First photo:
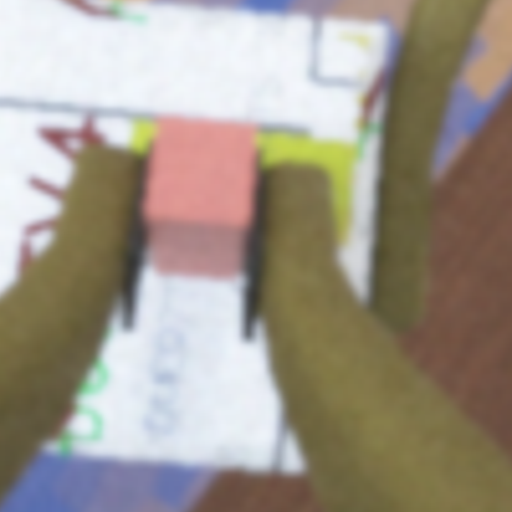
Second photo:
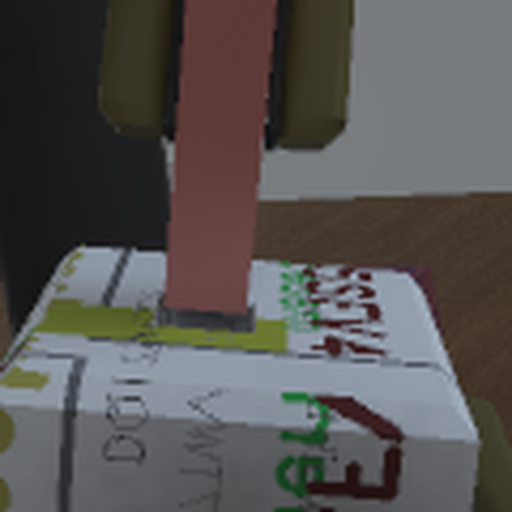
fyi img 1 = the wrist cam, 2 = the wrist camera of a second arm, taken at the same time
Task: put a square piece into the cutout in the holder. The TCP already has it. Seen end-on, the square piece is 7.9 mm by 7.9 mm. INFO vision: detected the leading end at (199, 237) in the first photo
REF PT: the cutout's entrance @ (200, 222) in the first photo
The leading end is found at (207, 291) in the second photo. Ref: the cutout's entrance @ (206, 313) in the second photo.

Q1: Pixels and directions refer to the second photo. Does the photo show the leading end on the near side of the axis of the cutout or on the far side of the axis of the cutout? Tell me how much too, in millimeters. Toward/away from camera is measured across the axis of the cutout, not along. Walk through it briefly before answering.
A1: Leading end at (207, 291), cutout at (206, 313)
Gap along the axis ≈ 1.8 mm
Pushed straight in, it lands at (206, 309)
Its miss has a component of 4.3 px to the far side
Scale that way ≈ 3.15 px/mm
Offset = 4.3 / 3.15 = 1.4 mm
=> far side, 1.4 mm
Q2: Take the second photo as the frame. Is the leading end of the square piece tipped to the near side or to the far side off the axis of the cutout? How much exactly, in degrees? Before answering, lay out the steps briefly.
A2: If it were straight, the square piece would be seen about 73° from end-on
It's seen about 62° from end-on
Its rear end leans 73 - 62 = 11° to the near side, so its leading end points to the far side
=> far side, 11 degrees
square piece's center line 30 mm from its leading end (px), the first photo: (201, 181)
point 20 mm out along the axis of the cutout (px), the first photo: (199, 229)
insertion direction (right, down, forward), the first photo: [-0.06, 0.20, 0.98]
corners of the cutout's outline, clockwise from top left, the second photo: (163, 296), (252, 303), (251, 332), (155, 324)
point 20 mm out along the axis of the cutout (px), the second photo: (222, 111)
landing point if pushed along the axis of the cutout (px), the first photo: (199, 236)
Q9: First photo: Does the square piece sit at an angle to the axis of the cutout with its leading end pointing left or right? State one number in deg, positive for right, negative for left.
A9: -1
